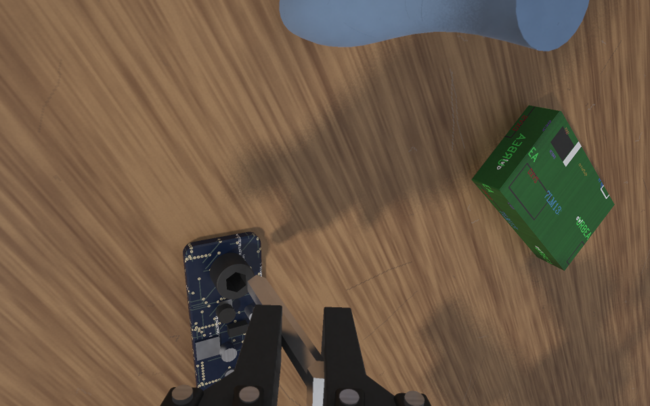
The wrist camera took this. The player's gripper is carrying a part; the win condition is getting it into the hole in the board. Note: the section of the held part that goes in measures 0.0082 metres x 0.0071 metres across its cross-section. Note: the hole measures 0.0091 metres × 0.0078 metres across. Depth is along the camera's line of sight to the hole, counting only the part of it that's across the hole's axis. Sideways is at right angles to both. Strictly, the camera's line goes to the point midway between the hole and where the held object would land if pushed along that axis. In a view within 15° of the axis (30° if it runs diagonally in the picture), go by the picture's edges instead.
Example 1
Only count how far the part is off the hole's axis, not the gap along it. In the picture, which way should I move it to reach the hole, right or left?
left

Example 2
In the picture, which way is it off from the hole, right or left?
right

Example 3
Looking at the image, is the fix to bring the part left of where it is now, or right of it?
The fix is to bring it left.

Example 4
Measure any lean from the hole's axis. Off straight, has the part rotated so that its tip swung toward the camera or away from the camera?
Away from the camera

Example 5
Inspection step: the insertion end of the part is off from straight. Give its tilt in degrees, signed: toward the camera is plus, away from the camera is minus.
-2°

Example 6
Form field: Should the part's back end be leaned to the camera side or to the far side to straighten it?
The back end should be leaned 2° to the far side.
